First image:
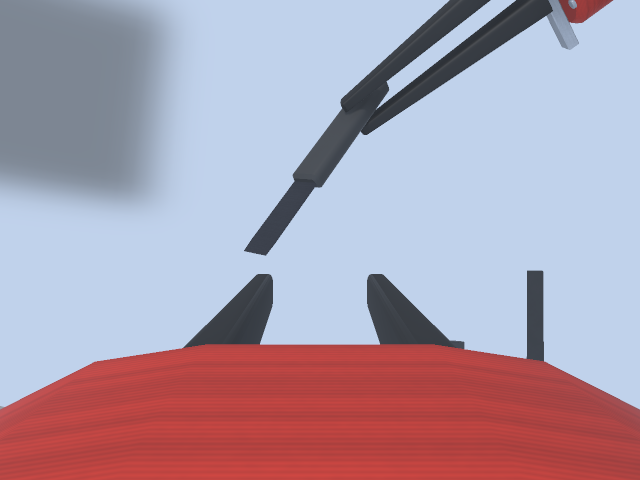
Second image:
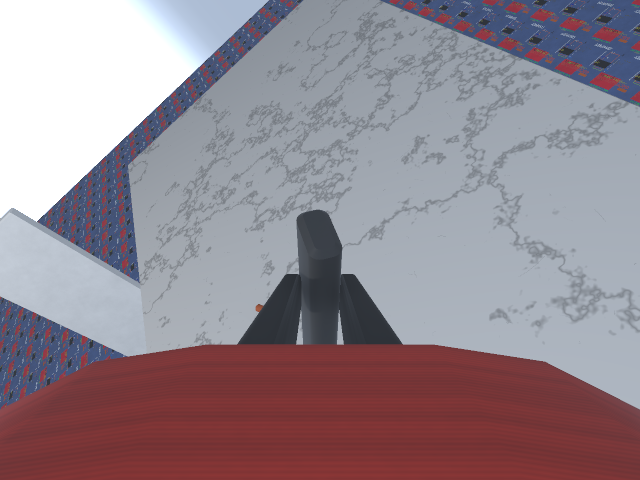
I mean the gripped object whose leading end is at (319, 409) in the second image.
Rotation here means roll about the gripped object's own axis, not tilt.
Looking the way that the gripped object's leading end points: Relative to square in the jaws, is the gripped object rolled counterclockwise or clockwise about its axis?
counterclockwise

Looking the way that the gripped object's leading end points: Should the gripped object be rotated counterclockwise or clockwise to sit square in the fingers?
clockwise

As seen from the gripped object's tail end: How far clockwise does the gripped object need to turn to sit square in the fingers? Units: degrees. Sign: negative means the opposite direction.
17

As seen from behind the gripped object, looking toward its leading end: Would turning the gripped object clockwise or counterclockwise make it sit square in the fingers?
clockwise
